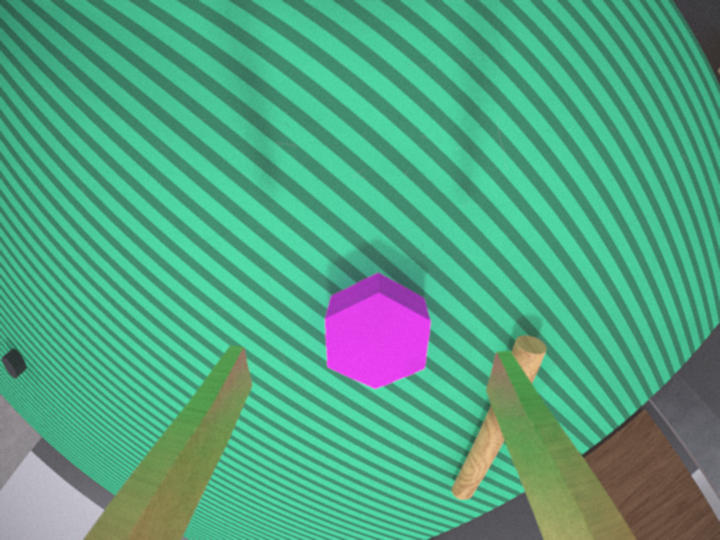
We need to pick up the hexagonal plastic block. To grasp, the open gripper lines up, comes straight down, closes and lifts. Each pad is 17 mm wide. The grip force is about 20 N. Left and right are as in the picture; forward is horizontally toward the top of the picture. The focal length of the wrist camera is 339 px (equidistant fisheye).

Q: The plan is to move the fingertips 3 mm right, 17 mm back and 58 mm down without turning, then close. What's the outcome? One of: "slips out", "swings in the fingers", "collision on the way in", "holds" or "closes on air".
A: holds

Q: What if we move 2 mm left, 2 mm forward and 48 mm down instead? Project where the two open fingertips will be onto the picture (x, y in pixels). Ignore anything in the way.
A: (277, 297) and (457, 300)

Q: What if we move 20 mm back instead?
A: (258, 407) and (479, 412)
